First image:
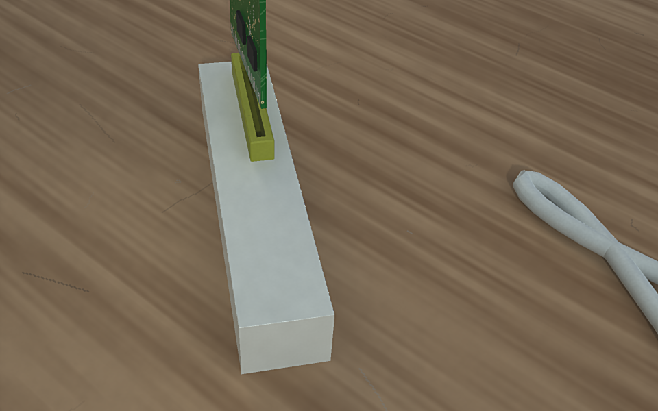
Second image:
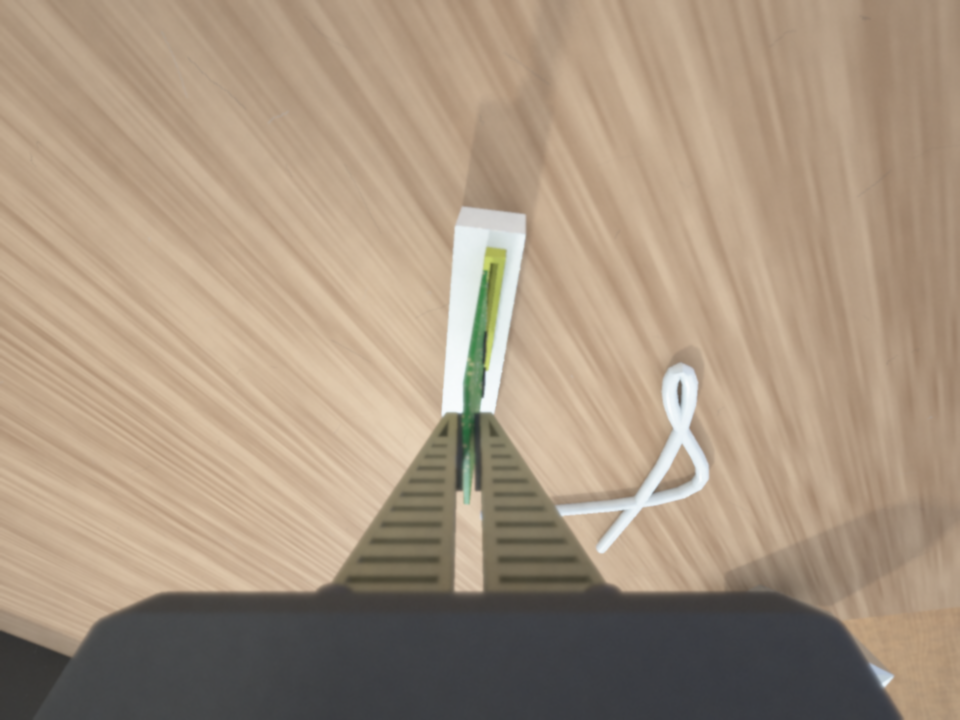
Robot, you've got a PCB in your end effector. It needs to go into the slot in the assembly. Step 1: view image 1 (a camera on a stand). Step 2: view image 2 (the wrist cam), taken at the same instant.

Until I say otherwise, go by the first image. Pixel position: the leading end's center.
(247, 68)
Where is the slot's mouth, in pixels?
(251, 93)
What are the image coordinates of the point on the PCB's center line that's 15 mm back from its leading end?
(246, 23)
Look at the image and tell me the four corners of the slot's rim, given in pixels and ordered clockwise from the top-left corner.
(238, 55), (246, 55), (265, 136), (256, 137)
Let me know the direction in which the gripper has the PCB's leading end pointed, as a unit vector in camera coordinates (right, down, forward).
[-0.05, 0.72, 0.69]
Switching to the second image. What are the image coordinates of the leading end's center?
(483, 327)
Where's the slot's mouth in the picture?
(486, 319)
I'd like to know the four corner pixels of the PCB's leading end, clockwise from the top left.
(482, 270), (487, 270), (484, 375), (480, 375)
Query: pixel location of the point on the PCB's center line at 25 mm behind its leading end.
(477, 375)
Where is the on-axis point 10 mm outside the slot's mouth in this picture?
(484, 335)
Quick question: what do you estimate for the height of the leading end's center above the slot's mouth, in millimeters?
8.0
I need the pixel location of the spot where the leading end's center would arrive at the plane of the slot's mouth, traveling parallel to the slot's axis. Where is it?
(485, 314)
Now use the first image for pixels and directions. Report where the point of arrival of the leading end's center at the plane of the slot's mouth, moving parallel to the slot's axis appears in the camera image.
(248, 90)
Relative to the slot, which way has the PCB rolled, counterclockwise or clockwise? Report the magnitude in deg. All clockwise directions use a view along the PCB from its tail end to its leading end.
5 deg counterclockwise
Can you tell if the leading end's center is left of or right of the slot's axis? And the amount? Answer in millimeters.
0.8 mm left
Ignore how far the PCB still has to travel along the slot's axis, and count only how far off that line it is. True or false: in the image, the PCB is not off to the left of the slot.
False
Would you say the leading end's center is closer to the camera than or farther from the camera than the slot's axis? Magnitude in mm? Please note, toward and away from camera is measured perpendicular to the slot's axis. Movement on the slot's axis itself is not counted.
1.6 mm farther
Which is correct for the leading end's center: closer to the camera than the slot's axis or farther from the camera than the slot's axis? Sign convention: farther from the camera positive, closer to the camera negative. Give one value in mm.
+1.6
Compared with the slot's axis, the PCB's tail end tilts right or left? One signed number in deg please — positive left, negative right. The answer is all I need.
0
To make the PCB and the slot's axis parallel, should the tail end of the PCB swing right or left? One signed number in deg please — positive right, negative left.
0
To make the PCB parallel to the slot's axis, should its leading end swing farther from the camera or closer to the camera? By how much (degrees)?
0 deg
